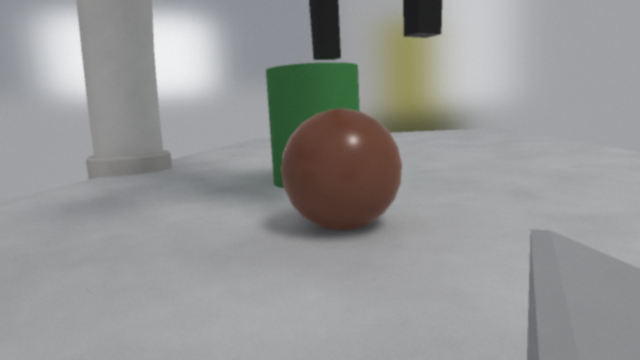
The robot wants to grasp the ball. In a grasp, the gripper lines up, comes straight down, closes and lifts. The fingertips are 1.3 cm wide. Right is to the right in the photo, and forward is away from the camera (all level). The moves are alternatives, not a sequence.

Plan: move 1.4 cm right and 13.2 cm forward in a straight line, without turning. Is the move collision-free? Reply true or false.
false

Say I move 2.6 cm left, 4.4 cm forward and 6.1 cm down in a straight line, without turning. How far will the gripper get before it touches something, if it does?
About 4.2 cm

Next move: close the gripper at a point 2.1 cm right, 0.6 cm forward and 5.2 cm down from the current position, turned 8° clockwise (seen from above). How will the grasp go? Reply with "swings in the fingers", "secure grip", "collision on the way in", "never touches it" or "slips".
never touches it

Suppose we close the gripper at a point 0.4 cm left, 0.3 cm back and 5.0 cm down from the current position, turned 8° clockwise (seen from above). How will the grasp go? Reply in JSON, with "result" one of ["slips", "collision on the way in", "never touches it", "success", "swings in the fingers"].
{"result": "success"}

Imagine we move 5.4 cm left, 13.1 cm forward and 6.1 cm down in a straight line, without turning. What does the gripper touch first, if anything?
The mug
